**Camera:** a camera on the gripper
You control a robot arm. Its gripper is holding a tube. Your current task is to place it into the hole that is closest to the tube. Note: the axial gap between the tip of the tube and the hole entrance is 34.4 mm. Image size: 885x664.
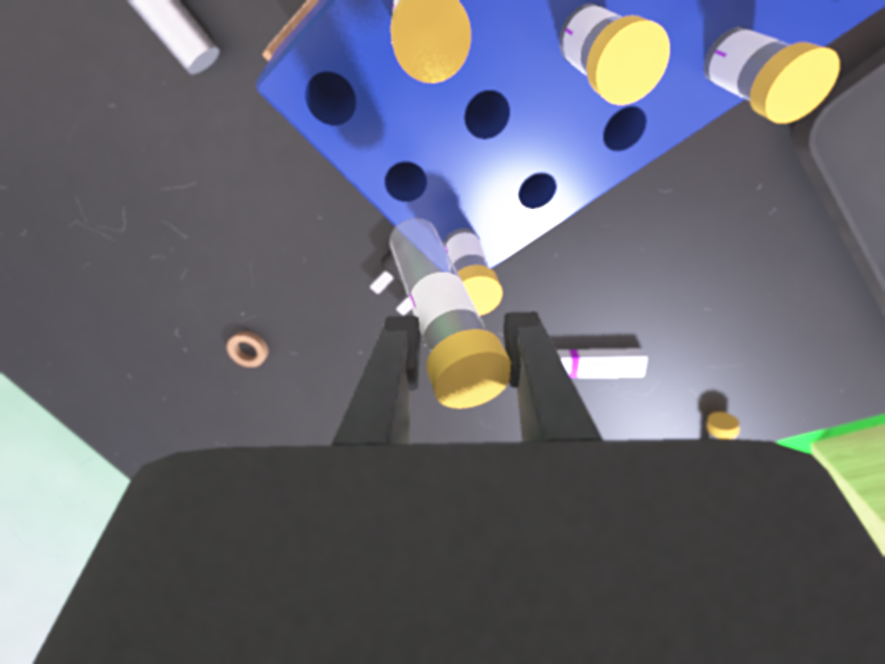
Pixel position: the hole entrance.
x=405, y=182
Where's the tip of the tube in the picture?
x=413, y=238
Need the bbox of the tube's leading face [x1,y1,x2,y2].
[391, 218, 433, 256]
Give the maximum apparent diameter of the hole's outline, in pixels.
43
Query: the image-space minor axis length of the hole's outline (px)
41
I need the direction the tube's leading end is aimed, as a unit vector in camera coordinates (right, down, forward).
[-0.27, -0.67, 0.69]
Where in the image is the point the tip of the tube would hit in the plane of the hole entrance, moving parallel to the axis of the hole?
x=406, y=189
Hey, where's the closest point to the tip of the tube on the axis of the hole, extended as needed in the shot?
x=412, y=230
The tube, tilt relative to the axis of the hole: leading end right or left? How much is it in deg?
8.5 degrees left
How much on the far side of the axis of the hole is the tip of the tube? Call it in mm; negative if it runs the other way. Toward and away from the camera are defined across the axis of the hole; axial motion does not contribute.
3.0
